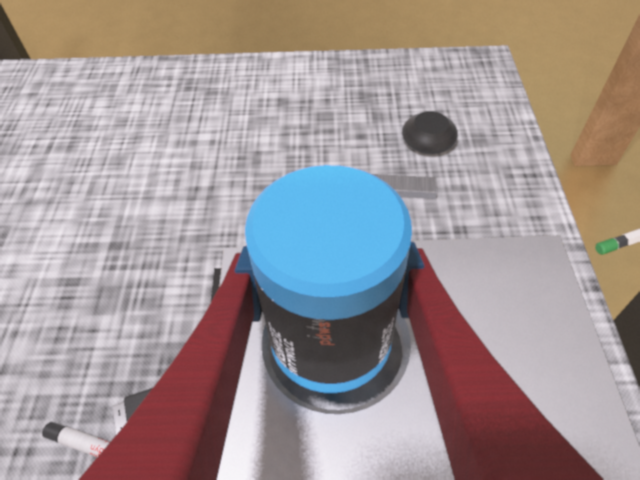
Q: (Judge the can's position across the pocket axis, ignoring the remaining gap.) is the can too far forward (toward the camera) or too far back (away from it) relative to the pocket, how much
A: too far back, 1.2 mm

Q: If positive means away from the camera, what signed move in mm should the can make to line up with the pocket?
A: -1.2 mm

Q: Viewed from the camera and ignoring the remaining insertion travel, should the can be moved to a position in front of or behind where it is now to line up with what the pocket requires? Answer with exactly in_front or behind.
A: in_front

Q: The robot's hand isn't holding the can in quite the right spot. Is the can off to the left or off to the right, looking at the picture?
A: It's off to the left.

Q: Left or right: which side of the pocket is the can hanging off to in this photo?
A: left

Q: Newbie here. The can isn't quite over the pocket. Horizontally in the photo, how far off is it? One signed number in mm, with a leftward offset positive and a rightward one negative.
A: +1.5 mm
